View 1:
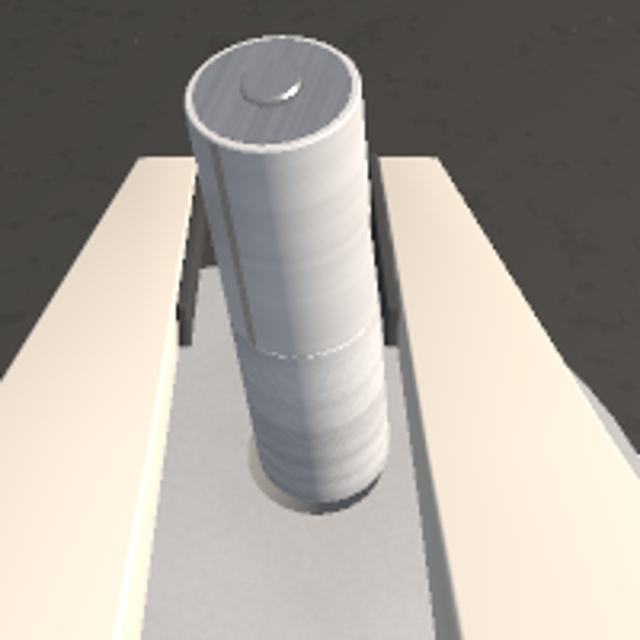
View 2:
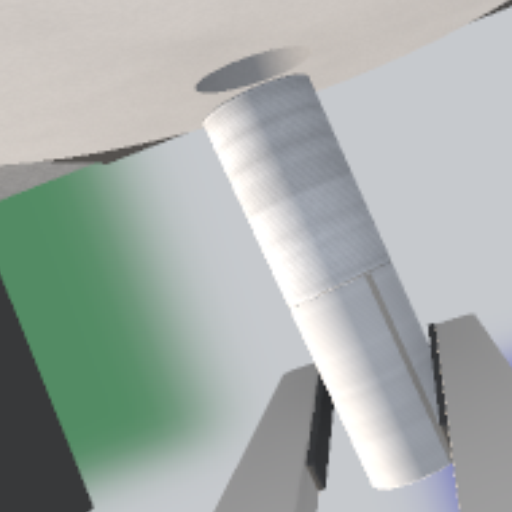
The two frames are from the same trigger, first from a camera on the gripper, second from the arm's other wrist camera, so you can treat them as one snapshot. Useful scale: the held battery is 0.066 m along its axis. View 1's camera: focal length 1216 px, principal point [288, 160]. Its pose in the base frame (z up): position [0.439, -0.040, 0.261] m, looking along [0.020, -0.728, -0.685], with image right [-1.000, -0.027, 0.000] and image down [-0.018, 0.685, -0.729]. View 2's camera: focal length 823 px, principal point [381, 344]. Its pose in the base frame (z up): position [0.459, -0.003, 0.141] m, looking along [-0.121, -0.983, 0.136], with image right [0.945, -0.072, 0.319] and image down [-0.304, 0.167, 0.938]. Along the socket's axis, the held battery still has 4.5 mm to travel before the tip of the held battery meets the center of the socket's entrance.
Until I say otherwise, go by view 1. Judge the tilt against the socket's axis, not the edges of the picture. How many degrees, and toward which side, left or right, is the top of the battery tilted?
6 degrees, left
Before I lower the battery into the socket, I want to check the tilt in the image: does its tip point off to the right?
Yes
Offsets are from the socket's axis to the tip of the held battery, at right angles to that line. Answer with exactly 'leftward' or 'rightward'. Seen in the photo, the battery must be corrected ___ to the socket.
leftward
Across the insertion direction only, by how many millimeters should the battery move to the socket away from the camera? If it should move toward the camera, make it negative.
+1.6 mm
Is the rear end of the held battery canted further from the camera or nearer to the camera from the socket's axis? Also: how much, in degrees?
Nearer, 1°
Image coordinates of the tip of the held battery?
[323, 444]
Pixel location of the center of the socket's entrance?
[315, 453]
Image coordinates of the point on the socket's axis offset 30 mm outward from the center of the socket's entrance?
[319, 318]
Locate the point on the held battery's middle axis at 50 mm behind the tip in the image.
[286, 191]
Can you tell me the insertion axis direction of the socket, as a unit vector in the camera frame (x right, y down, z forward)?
[0.00, 0.73, 0.68]
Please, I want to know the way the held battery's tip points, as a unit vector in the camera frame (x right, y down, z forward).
[0.10, 0.72, 0.69]
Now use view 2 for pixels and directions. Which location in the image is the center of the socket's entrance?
[254, 70]
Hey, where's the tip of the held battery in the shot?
[255, 99]
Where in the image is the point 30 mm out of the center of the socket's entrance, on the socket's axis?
[316, 250]
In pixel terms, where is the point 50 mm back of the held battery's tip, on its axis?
[385, 383]
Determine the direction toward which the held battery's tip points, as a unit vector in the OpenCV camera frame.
[-0.41, -0.90, -0.12]
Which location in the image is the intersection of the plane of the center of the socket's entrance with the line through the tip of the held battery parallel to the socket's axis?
[245, 71]
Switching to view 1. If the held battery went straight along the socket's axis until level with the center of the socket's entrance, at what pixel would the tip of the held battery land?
[323, 463]
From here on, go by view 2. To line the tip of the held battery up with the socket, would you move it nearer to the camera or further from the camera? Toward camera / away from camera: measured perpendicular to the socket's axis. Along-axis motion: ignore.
Further
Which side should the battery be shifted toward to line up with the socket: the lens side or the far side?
the far side
